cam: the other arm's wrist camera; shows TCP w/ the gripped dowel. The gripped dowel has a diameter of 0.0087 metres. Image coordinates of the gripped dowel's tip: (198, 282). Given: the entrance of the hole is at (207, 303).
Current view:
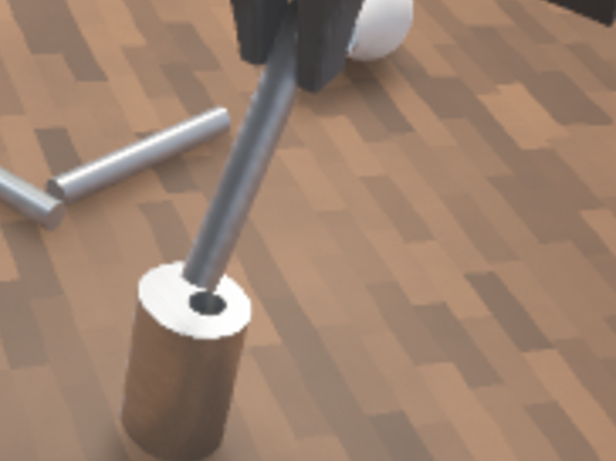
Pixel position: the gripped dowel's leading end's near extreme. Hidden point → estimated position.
(198, 288)

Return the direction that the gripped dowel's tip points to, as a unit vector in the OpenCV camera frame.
[-0.34, 0.85, 0.41]

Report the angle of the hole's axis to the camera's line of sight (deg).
53°

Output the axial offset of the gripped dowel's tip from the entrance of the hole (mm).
8.5 mm

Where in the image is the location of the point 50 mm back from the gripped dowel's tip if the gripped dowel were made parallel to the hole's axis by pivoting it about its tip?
(236, 72)

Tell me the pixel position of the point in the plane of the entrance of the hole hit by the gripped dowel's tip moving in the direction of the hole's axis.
(193, 313)

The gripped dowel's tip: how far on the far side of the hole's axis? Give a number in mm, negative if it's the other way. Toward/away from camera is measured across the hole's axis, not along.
-4.3

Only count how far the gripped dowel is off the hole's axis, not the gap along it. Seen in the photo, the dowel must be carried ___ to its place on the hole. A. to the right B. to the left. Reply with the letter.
A

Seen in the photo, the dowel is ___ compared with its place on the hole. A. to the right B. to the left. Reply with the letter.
B

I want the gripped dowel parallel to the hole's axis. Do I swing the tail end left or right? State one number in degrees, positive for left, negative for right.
+11

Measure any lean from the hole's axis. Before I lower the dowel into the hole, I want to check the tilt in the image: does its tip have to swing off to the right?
Yes

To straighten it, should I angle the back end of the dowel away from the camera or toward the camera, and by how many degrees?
Toward the camera, 19 degrees
